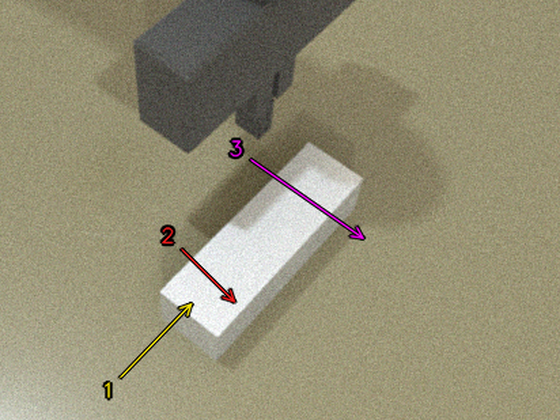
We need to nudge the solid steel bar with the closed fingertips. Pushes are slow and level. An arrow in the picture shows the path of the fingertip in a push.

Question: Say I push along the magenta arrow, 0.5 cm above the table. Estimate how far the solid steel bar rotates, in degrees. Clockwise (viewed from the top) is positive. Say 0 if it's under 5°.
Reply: 44
